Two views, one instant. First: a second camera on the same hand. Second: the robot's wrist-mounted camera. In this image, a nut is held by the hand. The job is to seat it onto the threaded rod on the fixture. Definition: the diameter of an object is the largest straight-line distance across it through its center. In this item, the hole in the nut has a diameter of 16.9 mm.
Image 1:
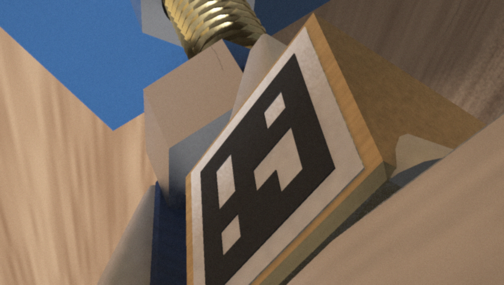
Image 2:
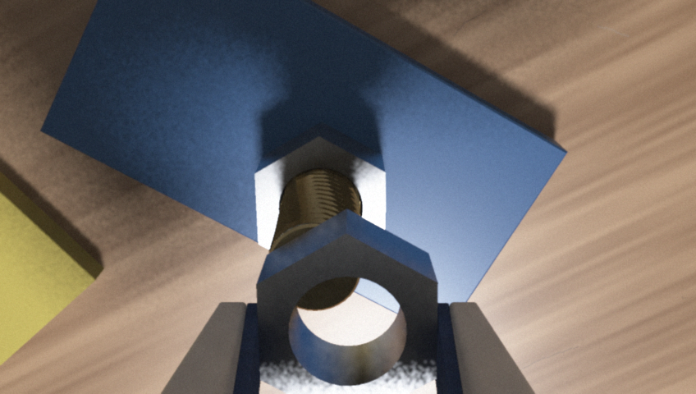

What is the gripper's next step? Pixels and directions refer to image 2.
Tilt the nut's rear end 4° away from the camera, pivoting on its leading end. Move the nut 5.7 mm left and 3.9 mm towards the camera. Then push it straight on.
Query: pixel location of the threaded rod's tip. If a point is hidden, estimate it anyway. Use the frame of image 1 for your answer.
(247, 83)
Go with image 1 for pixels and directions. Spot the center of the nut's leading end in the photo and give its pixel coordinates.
(215, 105)
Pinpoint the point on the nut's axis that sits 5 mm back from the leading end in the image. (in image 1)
(225, 125)
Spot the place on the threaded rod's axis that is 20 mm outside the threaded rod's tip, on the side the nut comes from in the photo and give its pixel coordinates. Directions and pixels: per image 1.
(290, 163)
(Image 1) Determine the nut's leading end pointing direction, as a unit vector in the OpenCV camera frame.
[-0.40, -0.70, 0.59]
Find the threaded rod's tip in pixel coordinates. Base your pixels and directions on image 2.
(314, 269)
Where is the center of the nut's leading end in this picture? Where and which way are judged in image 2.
(348, 297)
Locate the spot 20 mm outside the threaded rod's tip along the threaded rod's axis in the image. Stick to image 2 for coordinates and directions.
(307, 328)
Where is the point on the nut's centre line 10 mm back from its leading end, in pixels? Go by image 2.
(347, 322)
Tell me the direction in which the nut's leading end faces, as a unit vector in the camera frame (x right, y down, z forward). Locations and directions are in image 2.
[0.01, -0.24, 0.97]
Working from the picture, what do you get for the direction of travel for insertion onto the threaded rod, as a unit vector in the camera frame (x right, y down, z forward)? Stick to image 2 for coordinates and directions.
[0.00, -0.31, 0.95]
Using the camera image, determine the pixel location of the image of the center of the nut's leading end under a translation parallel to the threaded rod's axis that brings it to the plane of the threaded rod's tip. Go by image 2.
(348, 292)
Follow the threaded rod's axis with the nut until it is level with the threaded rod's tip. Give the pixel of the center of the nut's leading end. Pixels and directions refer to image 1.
(212, 100)
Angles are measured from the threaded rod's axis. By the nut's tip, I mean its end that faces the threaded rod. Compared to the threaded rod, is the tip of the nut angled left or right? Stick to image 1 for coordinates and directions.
Left.
